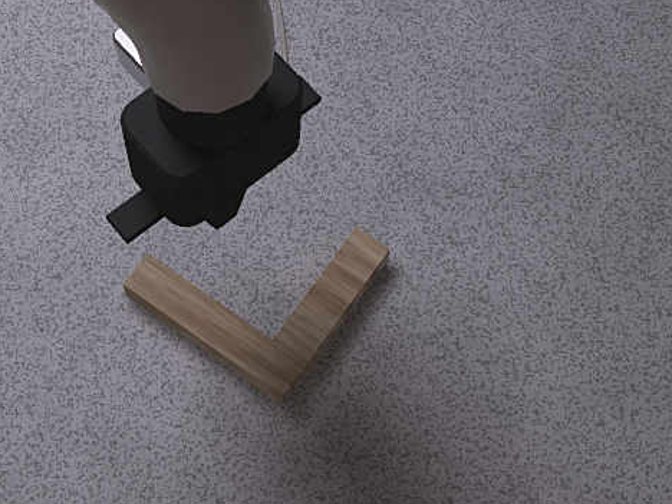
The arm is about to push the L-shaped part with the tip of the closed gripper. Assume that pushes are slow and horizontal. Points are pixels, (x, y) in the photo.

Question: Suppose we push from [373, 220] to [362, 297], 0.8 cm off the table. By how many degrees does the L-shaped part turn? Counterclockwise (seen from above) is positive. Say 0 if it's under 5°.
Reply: -20

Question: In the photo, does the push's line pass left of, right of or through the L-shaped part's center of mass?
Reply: Right of it

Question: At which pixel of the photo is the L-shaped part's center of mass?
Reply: [264, 315]

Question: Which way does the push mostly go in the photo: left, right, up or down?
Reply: down
